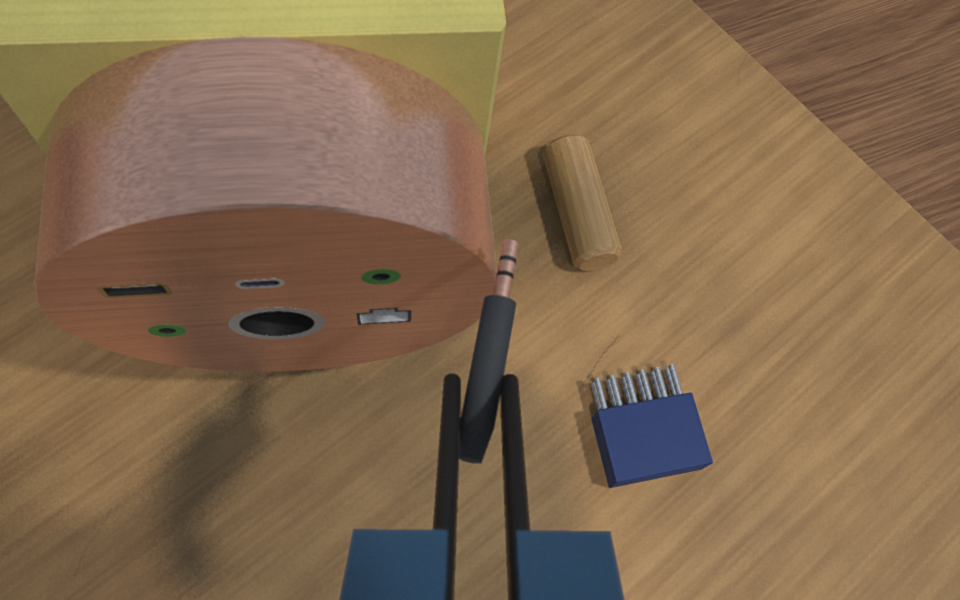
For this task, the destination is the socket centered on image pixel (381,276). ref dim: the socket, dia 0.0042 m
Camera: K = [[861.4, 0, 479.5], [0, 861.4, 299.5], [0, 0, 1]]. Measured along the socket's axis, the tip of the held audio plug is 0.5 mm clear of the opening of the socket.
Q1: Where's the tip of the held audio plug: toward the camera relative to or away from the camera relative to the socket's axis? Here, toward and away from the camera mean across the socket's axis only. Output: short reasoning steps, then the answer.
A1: Tip at x=511, y=241, socket at x=381, y=276
Gap along the axis ≈ 0.5 mm
Pushed straight in, it lands at x=511, y=239
Its miss has a component of 26.6 px toward the camera
Scale that way ≈ 1.85 px/mm
Offset = 26.6 / 1.85 = 14.4 mm
Final answer: toward
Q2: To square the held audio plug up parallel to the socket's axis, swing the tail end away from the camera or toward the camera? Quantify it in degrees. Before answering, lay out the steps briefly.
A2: If it were straight, the held audio plug would be seen about 66° from end-on
It's seen about 63° from end-on
Its tail end leans 66 - 63 = 3° toward the camera, so its tip points away from the camera
Final answer: away, 3 deg
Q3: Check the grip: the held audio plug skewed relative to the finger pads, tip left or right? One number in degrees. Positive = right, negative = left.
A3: 10
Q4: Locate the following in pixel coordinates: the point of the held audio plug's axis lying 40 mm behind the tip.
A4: x=477, y=424
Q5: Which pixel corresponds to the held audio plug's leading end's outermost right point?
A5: x=517, y=242
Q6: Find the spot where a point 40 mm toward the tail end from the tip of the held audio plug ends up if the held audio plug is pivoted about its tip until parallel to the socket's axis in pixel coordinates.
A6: x=533, y=428
